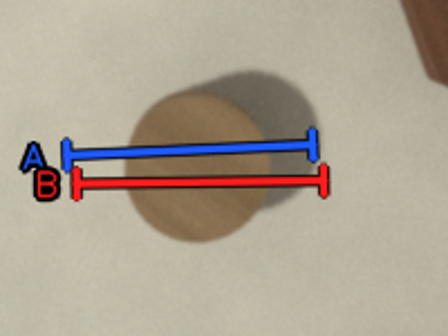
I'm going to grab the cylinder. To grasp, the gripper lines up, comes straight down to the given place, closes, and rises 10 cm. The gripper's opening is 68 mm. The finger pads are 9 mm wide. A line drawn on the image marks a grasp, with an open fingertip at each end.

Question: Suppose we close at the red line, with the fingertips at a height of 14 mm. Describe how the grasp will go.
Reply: It's held firmly, and lifts cleanly.
